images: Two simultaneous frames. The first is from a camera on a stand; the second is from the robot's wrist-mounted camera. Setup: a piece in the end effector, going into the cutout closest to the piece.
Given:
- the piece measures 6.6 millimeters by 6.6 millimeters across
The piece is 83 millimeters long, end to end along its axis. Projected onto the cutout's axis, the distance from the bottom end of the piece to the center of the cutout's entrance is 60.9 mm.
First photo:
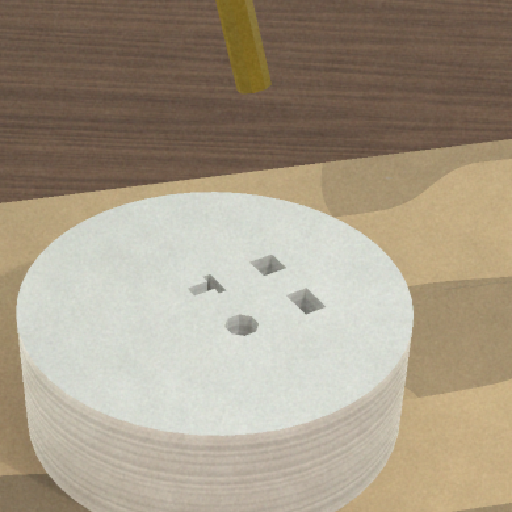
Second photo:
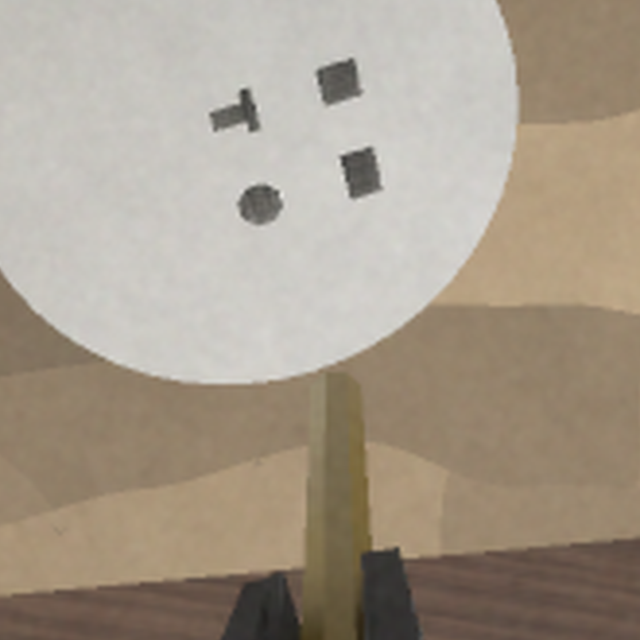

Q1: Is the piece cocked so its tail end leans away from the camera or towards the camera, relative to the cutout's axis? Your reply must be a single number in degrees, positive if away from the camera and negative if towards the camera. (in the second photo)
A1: -17
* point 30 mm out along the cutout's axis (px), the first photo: (245, 216)
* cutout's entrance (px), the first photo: (241, 325)
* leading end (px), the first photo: (254, 87)
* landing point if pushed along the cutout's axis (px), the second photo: (268, 201)
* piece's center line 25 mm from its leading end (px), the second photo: (337, 466)
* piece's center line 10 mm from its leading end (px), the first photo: (243, 39)
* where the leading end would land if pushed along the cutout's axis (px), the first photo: (246, 322)
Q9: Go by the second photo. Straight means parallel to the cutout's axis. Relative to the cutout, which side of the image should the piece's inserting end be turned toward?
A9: Left
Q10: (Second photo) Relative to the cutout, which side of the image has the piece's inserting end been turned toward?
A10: Right
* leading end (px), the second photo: (336, 395)
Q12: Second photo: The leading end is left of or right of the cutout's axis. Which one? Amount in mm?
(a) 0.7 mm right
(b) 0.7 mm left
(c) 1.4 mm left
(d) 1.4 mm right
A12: d
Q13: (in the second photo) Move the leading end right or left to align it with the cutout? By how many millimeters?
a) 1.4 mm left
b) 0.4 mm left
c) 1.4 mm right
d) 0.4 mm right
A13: a
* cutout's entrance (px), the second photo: (260, 204)
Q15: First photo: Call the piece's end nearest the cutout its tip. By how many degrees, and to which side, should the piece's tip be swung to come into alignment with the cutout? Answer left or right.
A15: 15 degrees, left
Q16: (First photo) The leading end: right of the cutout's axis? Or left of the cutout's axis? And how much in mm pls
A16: 1.1 mm right
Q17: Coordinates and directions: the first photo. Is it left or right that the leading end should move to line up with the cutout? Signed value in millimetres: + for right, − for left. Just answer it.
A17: -1.1
